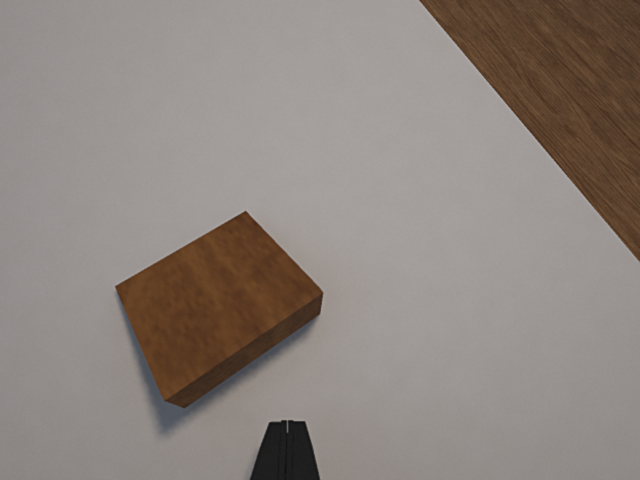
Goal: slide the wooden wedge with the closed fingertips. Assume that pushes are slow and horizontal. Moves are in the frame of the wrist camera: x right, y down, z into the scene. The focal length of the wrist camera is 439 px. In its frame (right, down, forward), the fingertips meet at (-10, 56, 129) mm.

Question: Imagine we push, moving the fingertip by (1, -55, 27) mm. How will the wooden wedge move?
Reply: It slides, and turns counterclockwise by about 35° (seen from above).

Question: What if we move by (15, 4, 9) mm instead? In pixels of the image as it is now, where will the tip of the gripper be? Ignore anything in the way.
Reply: (336, 428)

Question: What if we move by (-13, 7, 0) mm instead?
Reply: (242, 453)
